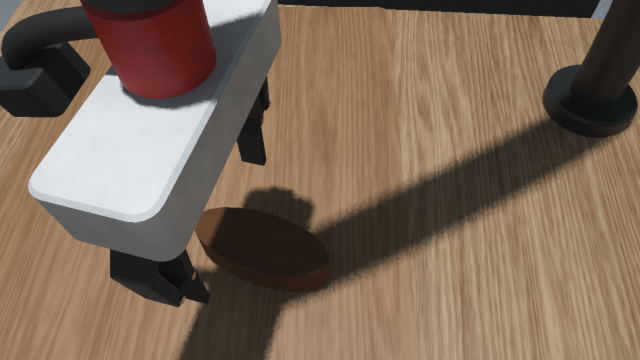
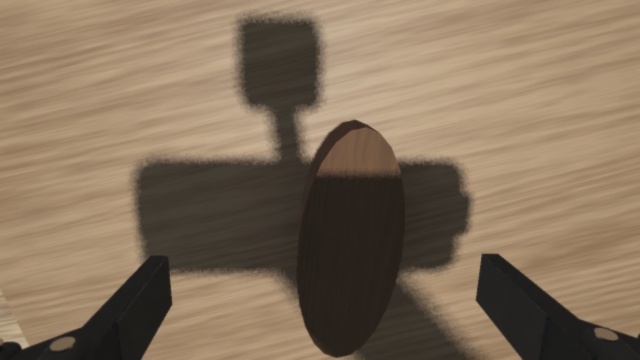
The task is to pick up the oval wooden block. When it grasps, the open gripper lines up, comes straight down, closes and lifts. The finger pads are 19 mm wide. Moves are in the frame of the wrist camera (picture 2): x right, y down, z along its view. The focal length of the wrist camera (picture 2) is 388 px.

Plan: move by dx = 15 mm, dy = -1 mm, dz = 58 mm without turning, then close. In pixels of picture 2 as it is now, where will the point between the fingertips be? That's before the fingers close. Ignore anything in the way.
(355, 247)

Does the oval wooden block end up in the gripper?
Yes

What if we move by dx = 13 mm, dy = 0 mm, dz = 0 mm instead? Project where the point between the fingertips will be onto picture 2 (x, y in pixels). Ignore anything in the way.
(362, 278)

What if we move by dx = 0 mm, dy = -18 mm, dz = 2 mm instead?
(327, 228)

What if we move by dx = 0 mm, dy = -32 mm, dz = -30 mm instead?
(329, 191)

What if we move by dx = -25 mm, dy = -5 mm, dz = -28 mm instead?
(242, 285)

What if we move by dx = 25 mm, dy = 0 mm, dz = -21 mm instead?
(411, 296)

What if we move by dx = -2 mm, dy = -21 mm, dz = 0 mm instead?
(322, 219)
